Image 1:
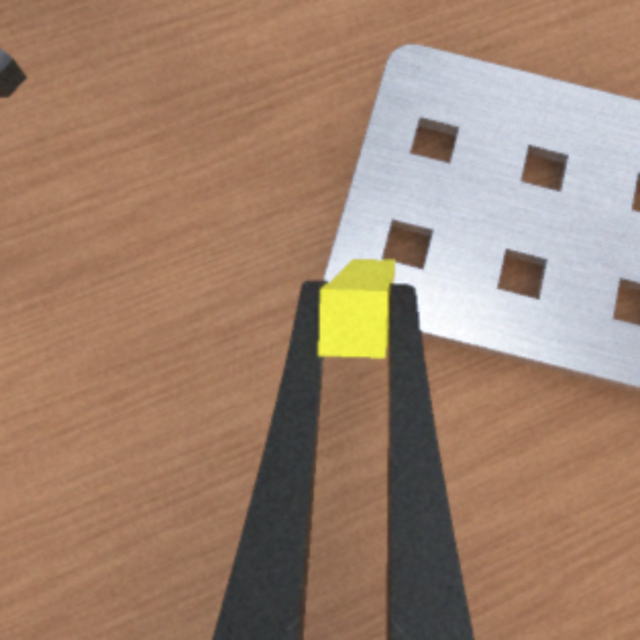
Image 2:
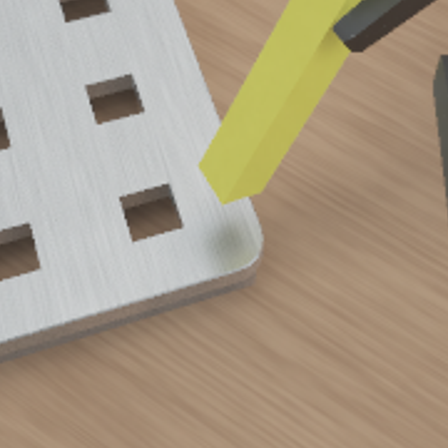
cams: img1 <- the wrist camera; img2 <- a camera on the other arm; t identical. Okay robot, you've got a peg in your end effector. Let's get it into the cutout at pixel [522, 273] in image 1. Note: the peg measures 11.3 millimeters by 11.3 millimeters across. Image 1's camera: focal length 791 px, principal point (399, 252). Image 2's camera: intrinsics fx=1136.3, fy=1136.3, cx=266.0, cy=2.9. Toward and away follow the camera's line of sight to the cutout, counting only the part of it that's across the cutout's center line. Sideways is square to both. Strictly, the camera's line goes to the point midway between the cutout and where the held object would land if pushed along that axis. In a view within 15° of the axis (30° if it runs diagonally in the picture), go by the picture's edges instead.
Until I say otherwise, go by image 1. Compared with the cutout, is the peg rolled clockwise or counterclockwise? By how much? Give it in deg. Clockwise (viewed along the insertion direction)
Counterclockwise, 13°

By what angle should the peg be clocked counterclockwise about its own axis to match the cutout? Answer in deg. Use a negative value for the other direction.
-13

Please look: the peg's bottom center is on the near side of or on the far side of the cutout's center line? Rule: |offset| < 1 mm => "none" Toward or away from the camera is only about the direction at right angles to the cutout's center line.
Near side

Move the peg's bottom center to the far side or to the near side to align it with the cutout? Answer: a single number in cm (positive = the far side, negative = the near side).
+2.50

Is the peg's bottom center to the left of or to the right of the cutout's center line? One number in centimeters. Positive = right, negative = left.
-3.63

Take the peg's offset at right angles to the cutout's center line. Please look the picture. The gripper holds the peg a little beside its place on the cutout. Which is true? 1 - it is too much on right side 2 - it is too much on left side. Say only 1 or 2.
2

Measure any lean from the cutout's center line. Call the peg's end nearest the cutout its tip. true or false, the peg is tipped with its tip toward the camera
false
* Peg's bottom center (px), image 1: (373, 280)
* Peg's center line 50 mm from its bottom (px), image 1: (362, 304)
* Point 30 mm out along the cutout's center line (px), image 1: (547, 242)
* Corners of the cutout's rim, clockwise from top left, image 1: (505, 248), (547, 258), (539, 300), (496, 288)
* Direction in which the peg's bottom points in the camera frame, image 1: [0.01, -0.06, 1.00]
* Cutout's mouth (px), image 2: (114, 98)
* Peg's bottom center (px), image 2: (229, 179)
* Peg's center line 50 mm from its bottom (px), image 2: (316, 33)
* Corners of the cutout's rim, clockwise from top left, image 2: (84, 85), (132, 73), (145, 112), (96, 125)
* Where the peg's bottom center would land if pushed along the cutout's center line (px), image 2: (228, 213)
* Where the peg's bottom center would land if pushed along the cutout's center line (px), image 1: (371, 295)

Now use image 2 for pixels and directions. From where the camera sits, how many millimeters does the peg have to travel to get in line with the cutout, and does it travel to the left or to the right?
26.8 mm, to the left

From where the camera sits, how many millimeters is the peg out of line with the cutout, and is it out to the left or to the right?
26.8 mm, to the right
